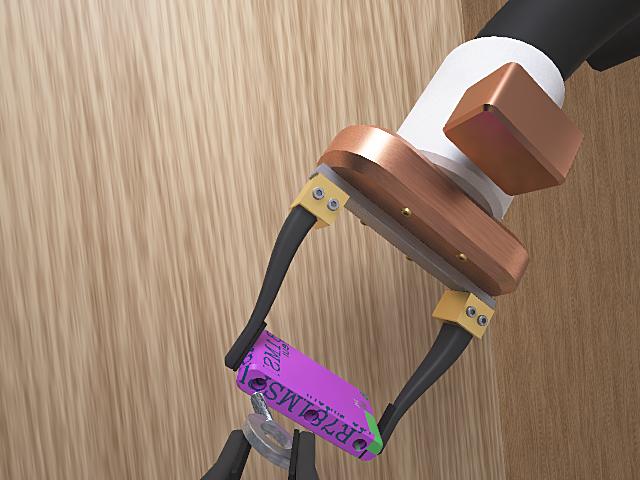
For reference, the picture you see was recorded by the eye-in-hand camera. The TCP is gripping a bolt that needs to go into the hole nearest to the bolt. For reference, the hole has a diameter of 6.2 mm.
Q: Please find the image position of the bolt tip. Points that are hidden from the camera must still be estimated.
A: (257, 398)

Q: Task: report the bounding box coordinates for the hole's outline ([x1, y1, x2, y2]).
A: [250, 378, 266, 391]

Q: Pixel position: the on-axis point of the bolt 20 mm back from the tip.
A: (268, 427)

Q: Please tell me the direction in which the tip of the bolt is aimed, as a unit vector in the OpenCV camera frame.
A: [-0.35, -0.06, 0.94]

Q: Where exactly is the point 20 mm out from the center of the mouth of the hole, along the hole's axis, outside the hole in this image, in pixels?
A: (254, 421)

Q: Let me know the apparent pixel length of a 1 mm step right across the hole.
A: 2.5

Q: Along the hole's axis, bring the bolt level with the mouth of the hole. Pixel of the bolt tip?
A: (258, 384)

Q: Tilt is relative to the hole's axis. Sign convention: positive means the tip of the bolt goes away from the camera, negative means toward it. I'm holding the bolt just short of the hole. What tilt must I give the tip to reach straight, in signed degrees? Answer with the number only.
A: -12

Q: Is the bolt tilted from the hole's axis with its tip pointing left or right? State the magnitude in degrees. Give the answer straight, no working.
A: 14° left
